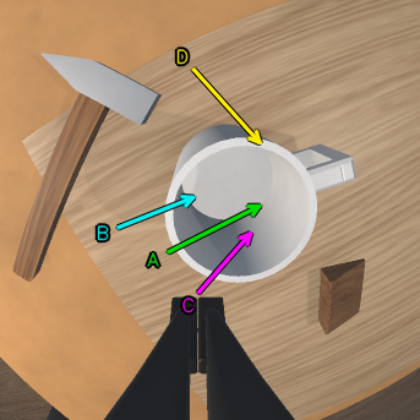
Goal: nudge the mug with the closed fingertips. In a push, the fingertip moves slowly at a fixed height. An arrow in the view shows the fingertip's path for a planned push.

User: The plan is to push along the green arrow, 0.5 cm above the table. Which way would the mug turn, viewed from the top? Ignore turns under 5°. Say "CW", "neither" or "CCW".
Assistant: CCW
